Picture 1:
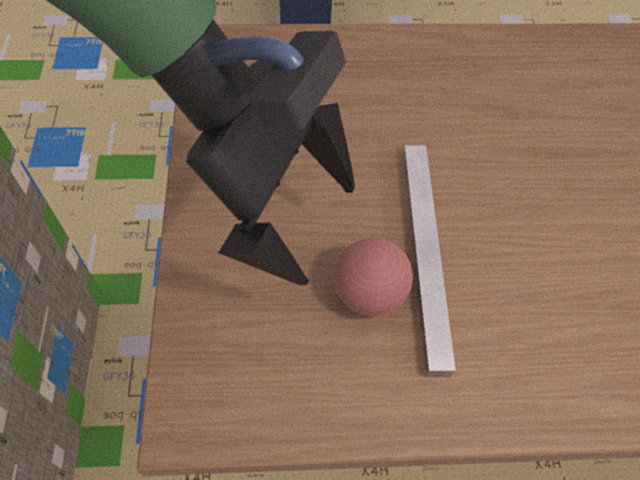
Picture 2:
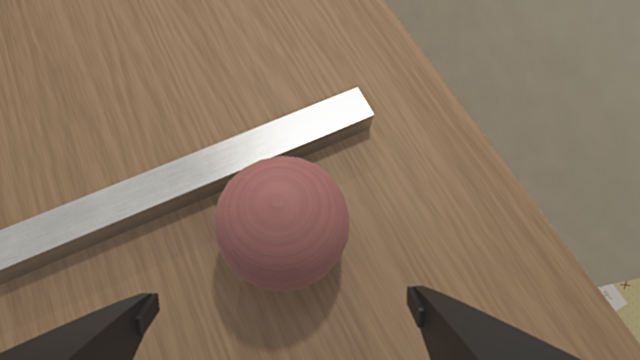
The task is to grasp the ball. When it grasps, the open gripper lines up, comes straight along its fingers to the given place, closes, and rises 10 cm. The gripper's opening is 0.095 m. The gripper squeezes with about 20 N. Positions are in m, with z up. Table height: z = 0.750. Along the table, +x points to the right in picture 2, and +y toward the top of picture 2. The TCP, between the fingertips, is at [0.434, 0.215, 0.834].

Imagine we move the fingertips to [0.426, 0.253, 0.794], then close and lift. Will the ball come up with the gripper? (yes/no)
yes

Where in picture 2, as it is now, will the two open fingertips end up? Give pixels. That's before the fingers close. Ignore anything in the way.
[181, 231] and [368, 227]

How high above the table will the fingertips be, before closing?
0.044 m
